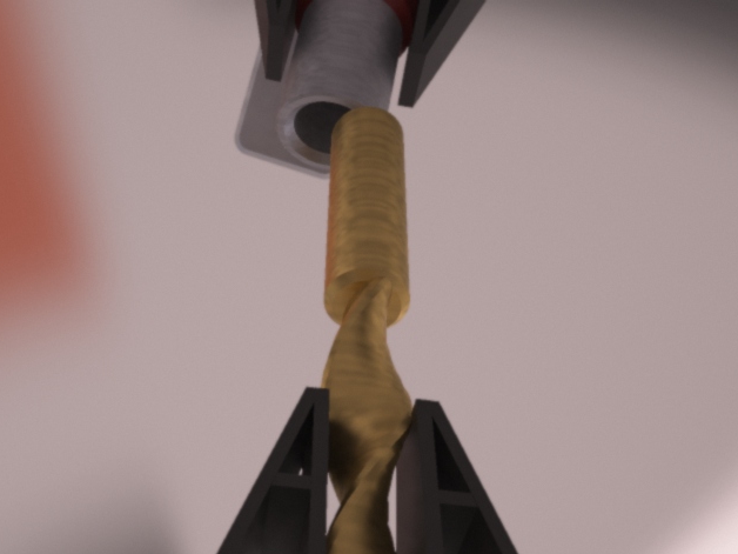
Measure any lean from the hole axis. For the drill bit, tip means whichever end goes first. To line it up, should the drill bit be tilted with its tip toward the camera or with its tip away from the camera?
Tilt it 16° with its tip toward the camera.
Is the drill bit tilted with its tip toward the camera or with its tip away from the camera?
It's tilted 16° with its tip away from the camera.
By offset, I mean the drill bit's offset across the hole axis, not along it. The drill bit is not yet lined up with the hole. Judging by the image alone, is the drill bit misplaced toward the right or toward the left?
Toward the right
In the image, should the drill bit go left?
Yes
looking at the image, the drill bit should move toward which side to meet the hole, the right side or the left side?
the left side
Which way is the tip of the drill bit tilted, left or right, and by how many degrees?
Left, 6 degrees
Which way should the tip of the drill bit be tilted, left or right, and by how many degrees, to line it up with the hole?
Right, 6 degrees
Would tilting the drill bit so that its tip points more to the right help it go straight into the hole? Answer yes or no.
yes
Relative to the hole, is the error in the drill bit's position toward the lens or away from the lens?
Toward the lens
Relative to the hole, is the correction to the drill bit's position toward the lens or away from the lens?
Away from the lens
